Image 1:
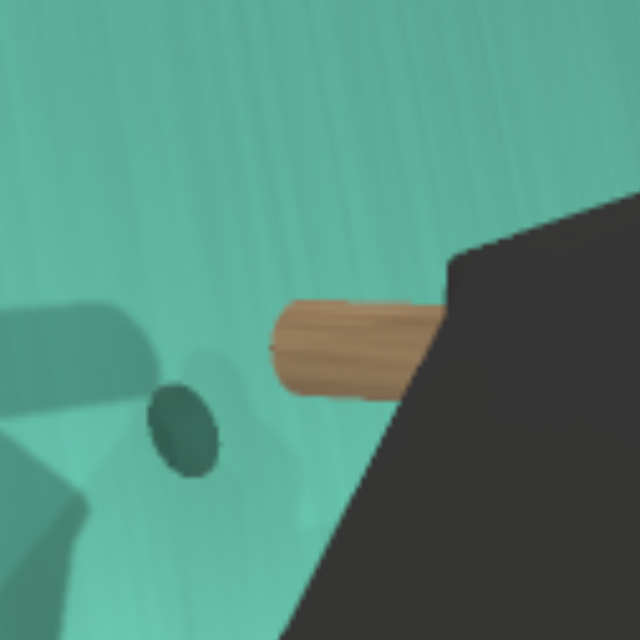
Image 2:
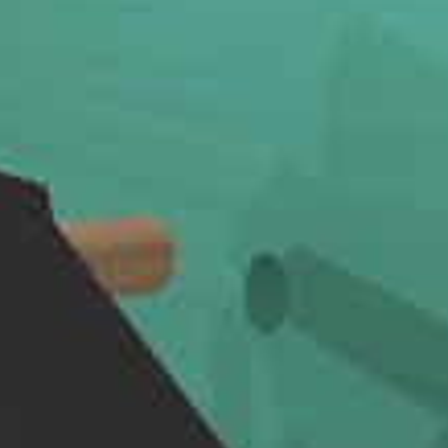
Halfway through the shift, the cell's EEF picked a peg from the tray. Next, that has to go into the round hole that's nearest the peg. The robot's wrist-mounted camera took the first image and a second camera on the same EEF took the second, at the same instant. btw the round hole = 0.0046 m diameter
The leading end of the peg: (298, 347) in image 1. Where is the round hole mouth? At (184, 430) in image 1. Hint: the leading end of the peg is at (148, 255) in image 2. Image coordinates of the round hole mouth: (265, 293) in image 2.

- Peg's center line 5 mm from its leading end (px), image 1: (383, 351)
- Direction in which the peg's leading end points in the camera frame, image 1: [-0.81, -0.08, 0.58]
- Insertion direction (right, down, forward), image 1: [-0.79, 0.27, 0.56]
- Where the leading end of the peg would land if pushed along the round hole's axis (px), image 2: (247, 252)
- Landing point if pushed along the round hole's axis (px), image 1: (206, 386)
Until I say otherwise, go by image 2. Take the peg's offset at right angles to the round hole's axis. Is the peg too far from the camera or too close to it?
Too far from the camera, by 2 mm.
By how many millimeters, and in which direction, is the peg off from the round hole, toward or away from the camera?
2 mm away from the camera
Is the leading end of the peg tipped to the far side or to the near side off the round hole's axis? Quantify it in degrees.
20 degrees to the far side
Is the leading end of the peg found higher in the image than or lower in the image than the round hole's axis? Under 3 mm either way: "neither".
neither
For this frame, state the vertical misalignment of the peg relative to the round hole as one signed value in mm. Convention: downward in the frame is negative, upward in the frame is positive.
+2 mm
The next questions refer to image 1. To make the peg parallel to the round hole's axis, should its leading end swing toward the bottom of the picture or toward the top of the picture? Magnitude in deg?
19 degrees down
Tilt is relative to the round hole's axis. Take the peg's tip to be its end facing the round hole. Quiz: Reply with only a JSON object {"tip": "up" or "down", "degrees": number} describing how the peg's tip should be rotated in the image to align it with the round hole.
{"tip": "down", "degrees": 19}
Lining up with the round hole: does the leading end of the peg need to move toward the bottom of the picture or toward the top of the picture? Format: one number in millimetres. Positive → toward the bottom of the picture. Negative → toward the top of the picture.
+1
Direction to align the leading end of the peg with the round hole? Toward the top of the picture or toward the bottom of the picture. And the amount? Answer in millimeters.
1 mm down
